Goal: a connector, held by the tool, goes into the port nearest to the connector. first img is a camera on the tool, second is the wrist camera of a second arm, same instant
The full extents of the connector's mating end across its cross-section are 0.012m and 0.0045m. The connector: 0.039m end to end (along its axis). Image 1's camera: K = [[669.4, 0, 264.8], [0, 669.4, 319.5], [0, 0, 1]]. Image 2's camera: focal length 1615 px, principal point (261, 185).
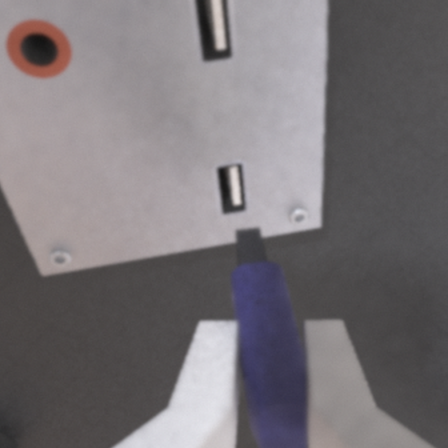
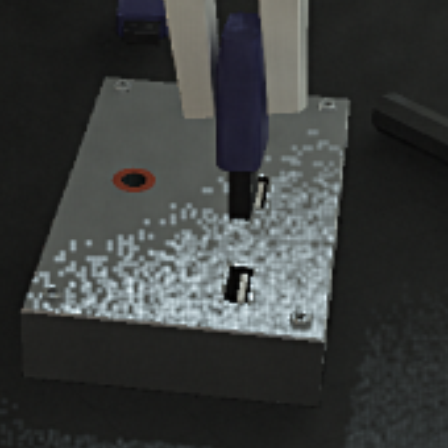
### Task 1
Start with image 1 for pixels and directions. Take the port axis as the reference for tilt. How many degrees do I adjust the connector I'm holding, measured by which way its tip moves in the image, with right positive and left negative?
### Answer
-2°
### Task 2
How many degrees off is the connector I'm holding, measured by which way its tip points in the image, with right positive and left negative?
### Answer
2°
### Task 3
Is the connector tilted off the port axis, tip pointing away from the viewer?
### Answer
Yes
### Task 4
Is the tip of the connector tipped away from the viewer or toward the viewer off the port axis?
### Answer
Away
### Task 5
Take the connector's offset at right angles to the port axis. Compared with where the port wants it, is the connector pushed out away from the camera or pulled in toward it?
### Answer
Pulled in
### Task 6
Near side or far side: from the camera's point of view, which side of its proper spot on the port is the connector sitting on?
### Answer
Near side
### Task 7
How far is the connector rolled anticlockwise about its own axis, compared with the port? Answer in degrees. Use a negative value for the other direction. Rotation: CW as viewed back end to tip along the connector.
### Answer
-2
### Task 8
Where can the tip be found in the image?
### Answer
(248, 253)
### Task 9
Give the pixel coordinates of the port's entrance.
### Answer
(231, 189)
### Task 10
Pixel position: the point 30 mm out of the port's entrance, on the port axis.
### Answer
(260, 301)
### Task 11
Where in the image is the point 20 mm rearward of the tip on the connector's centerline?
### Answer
(264, 333)
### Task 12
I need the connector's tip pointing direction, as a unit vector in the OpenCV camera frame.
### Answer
[-0.14, -0.72, 0.68]
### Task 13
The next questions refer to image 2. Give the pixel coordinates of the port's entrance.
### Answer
(238, 284)
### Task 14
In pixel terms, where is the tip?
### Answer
(242, 206)
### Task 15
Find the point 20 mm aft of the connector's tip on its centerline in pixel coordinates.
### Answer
(243, 117)
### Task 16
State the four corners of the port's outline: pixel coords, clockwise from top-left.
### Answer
(229, 265), (253, 267), (247, 304), (222, 301)
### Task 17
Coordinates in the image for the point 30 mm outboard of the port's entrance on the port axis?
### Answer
(244, 164)
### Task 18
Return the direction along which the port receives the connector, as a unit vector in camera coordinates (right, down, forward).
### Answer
[-0.05, 0.83, 0.56]
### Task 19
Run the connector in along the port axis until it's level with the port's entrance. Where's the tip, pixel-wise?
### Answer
(239, 281)
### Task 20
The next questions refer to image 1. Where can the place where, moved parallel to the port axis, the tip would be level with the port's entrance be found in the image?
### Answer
(231, 185)
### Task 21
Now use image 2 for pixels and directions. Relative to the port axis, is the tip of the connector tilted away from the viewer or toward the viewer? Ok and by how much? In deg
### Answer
Toward, 6°
